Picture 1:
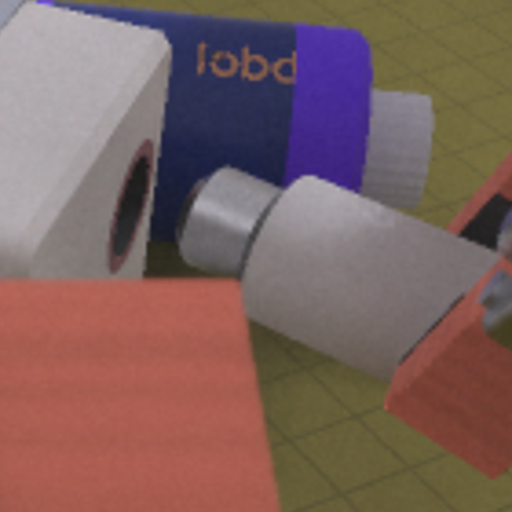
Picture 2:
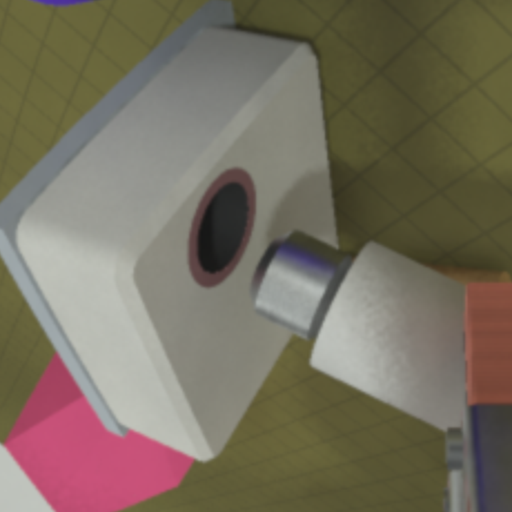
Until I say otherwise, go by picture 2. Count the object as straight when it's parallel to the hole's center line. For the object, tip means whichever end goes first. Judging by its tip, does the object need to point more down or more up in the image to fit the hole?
down
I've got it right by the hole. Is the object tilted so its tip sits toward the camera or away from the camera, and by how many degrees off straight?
Tip toward the camera, 12°
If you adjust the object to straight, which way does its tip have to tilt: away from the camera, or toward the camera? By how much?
Away from the camera, 12 degrees
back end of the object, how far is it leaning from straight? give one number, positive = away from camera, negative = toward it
+12°
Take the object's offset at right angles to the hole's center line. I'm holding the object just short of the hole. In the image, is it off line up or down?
down
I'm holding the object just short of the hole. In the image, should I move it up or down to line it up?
up
